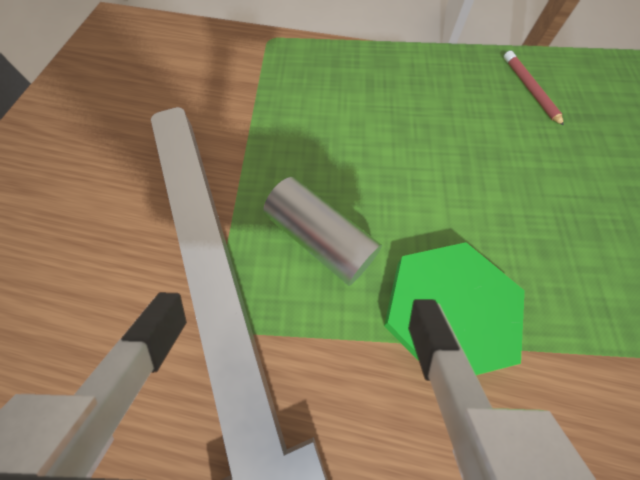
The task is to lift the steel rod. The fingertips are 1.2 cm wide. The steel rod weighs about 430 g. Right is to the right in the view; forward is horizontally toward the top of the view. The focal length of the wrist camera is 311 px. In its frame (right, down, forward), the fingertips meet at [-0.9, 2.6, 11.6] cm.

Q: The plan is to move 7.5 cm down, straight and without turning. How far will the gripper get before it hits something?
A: About 5.6 cm
